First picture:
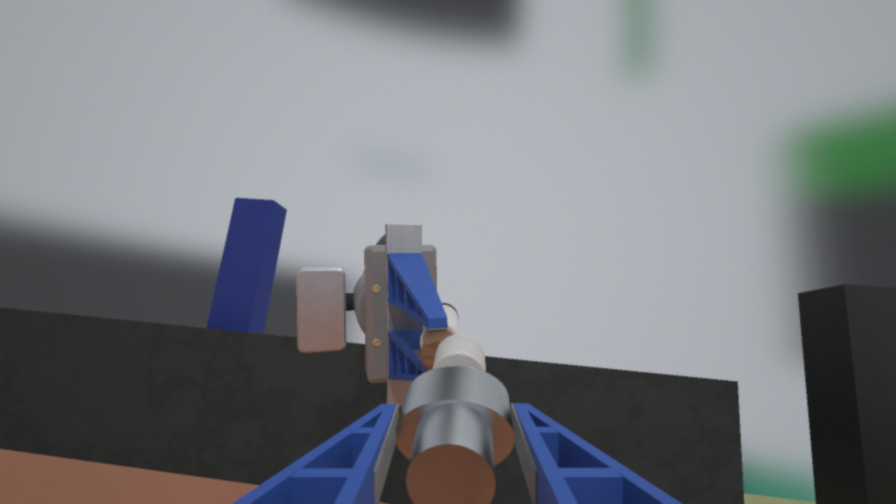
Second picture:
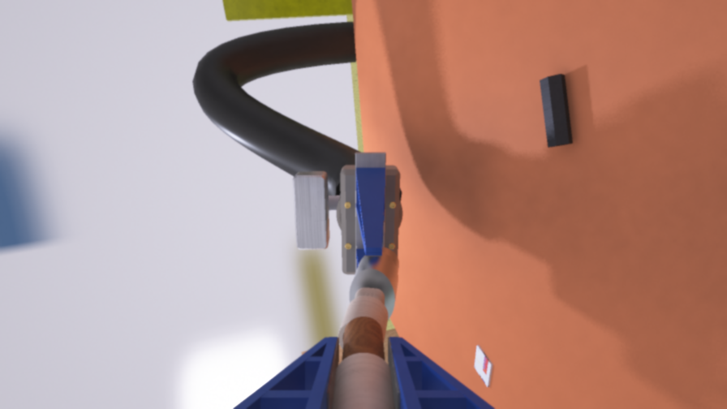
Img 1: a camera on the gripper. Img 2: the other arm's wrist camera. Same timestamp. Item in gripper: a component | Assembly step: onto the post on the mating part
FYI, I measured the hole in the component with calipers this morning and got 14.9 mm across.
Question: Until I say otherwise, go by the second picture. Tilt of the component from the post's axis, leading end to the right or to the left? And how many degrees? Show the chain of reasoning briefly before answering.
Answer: Leading end at (360, 340)
50 mm back along its center line: (377, 278)
If it were straight, that would be at (361, 281)
The difference has a component of 16.2 px to the right
At about 1.83 px/mm, that's 16.2 / 1.83 = 8.9 mm
Its tail end leans asin(8.9 / 50) = 10° that way, so its leading end points to the left
=> Left, 10°
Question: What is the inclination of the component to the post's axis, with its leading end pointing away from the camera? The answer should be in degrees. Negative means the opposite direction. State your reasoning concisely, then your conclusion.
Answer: Leading end at (360, 340)
50 mm back along its center line: (377, 278)
If it were straight, that would be at (361, 281)
The difference has a component of 4.3 px nearer to the camera
At about 1.66 px/mm, that's 4.3 / 1.66 = 2.6 mm
Its tail end leans asin(2.6 / 50) = 3° that way, so its leading end points further from the camera
=> +3
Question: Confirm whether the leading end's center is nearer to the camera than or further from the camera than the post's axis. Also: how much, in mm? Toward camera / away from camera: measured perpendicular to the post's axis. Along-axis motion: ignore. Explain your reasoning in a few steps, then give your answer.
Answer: The second picture: leading end at (360, 340), post at (363, 331)
The first picture: leading end at (460, 357), post at (438, 356)
Let g be the gap along the axis, d the offset away from the second picture's camera, and s the offset to the right in the second picture
s ≈ -1.2 mm
In the second picture it looks -3.6 mm out along the axis: 0.58 g - 0.81 d - 0.01 s = -3.6
In the first picture it looks 8.6 mm across the axis (right is positive): 0.99 d + 0.15 s = 8.6
Solving: g = 6.2 mm, d = 8.9 mm
=> Further, 8.9 mm
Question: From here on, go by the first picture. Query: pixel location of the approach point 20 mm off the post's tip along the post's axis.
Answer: (435, 371)
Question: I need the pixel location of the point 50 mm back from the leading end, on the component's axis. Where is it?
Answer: (454, 437)
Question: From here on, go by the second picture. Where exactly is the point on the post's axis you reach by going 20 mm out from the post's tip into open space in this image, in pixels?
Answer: (363, 303)
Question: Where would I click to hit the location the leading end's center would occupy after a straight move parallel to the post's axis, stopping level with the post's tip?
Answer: (360, 351)
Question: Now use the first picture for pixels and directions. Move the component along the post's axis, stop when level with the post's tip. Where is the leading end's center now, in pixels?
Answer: (459, 352)
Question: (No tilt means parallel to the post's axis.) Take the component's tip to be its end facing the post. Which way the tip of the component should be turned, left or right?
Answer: It should be turned to the left.
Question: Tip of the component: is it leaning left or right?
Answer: Right.
